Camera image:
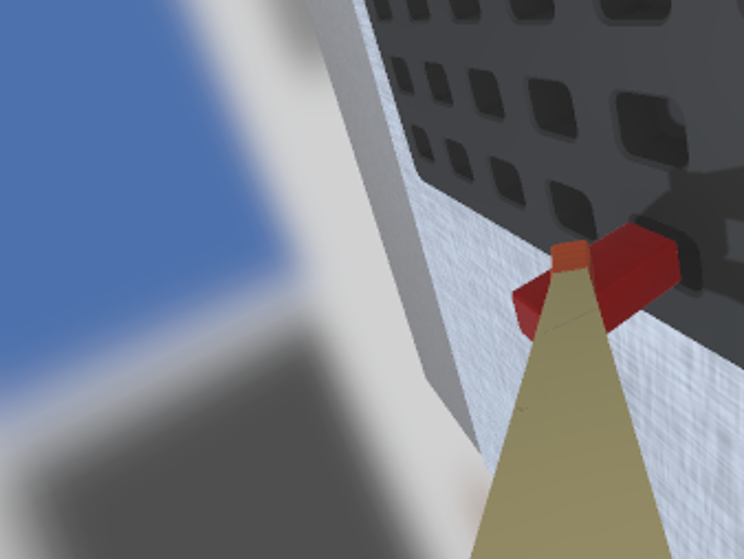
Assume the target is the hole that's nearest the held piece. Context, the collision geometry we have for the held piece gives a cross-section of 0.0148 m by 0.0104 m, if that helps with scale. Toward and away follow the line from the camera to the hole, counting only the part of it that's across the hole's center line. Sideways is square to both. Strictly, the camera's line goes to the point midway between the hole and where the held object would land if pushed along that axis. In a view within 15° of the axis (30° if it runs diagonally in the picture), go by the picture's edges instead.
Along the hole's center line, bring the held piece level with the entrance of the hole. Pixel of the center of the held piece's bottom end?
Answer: (660, 245)
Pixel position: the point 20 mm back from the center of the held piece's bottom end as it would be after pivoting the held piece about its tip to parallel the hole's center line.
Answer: (586, 295)
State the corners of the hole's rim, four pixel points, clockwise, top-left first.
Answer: (629, 213), (694, 240), (701, 298), (638, 266)
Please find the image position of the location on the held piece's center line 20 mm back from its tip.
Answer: (586, 294)
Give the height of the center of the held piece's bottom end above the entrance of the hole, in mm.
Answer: 1.9
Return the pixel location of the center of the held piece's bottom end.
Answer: (654, 249)
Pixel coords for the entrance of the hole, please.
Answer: (664, 254)
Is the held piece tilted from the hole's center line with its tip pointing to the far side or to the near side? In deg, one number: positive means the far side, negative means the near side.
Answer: 0
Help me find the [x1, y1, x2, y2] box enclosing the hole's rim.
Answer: [629, 213, 701, 298]
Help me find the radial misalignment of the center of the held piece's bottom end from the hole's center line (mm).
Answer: 2.1
